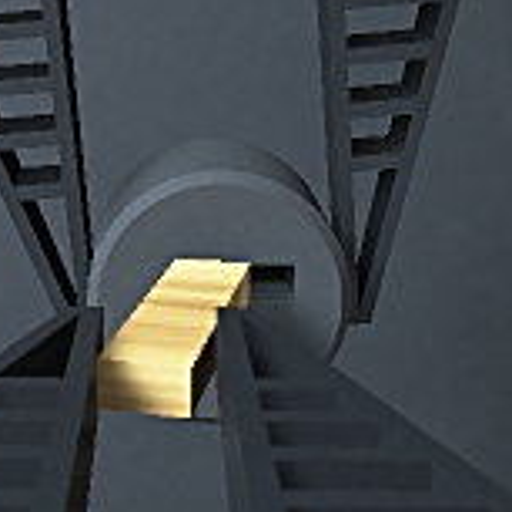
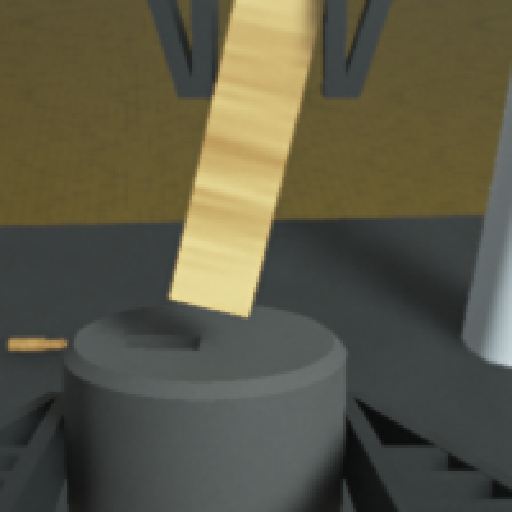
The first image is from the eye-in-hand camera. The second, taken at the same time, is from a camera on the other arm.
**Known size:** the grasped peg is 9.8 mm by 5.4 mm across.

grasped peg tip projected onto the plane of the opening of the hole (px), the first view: [210, 266]
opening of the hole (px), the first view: [258, 284]
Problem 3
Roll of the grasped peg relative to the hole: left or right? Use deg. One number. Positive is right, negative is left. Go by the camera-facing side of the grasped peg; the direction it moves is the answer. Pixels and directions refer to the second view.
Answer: 0
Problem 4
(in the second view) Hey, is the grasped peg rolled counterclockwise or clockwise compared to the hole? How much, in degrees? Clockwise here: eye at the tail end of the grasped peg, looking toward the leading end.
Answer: 0°
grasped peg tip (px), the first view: [212, 280]
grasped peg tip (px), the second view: [210, 301]
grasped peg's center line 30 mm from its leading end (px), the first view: [162, 358]
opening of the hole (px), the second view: [161, 342]
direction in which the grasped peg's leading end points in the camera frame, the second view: [-0.21, 0.95, 0.23]
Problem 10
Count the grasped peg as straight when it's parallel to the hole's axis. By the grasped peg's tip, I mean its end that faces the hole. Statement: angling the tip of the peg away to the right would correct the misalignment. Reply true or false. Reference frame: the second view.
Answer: true
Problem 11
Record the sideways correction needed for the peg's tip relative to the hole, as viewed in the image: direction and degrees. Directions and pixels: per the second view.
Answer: Right, 13°
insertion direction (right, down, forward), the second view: [0.00, 0.98, 0.18]
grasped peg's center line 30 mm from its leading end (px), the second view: [266, 61]
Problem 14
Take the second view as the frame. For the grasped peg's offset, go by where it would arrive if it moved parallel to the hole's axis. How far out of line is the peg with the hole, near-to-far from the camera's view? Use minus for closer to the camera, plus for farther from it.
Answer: -3 mm
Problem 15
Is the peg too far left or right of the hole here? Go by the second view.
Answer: right
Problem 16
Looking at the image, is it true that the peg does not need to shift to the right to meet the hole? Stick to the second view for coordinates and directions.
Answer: Yes
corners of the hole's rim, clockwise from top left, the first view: [222, 264], [295, 264], [293, 303], [221, 303]
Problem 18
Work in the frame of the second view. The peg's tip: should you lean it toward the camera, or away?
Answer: toward
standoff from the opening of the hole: 6 mm
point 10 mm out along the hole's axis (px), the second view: [160, 266]
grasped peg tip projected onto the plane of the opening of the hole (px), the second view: [211, 349]
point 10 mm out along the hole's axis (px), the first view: [264, 308]
